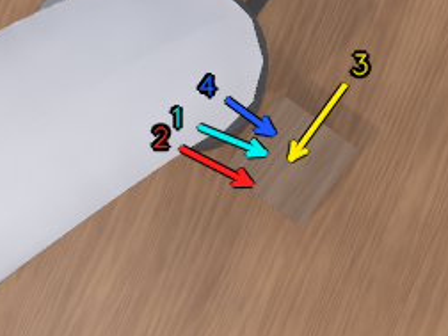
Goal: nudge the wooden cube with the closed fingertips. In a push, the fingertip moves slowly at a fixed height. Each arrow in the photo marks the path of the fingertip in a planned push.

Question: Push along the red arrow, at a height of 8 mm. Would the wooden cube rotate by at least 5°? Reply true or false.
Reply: true
